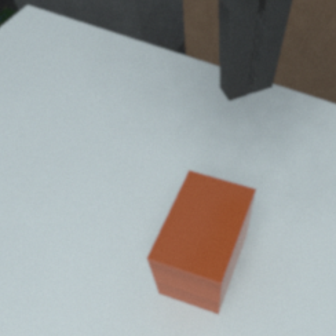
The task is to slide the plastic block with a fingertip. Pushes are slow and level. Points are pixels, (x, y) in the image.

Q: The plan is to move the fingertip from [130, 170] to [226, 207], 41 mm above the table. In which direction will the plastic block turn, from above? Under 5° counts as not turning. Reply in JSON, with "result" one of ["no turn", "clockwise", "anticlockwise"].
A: {"result": "clockwise"}
